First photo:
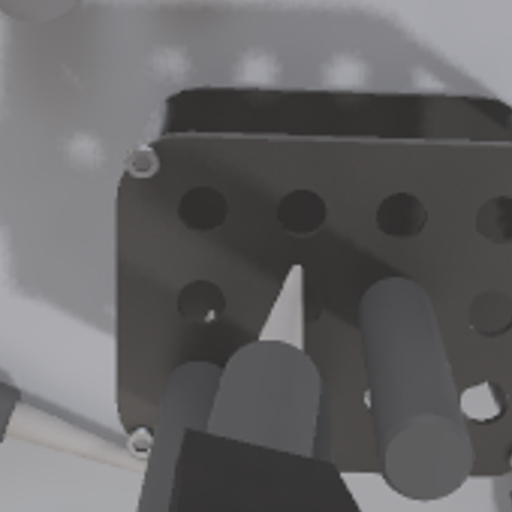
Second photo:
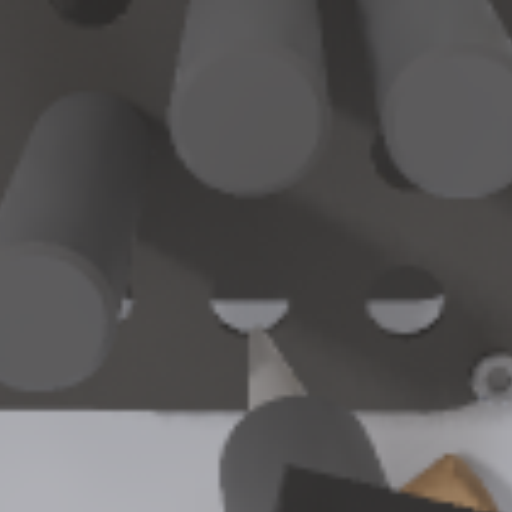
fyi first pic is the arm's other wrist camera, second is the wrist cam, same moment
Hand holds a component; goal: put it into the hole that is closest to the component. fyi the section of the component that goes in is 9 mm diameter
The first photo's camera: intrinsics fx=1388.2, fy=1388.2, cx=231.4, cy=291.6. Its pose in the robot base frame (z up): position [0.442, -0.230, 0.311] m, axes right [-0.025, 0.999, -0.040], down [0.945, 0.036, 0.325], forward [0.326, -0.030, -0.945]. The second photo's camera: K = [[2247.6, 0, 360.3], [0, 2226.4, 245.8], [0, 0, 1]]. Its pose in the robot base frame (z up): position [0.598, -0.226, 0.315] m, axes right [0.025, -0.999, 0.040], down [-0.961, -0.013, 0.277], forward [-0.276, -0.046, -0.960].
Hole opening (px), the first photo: (301,213)
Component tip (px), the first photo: (296,268)
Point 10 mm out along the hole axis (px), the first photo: (302,228)
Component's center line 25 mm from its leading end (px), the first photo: (284,323)
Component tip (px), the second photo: (257,333)
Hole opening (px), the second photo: (250,300)
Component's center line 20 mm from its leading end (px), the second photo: (272,383)
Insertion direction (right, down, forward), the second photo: [-0.04, -0.28, 0.96]
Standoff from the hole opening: 23.7 mm
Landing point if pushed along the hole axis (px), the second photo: (258,273)
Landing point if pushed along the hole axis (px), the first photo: (296,231)
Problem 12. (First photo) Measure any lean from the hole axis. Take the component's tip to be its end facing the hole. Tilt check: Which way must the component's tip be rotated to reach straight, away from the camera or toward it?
The tip must be rotated 3° away from the camera.
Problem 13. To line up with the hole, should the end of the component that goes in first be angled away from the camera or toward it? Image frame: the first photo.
away
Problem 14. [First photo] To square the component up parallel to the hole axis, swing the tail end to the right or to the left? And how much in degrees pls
Right, 5°
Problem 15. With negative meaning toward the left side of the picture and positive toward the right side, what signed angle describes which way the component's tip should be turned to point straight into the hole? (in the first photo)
-5°
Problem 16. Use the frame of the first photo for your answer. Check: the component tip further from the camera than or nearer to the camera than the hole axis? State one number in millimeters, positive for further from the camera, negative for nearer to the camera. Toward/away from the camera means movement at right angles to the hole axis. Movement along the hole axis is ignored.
3.6
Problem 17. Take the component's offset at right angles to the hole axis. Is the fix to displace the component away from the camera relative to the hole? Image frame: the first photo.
No
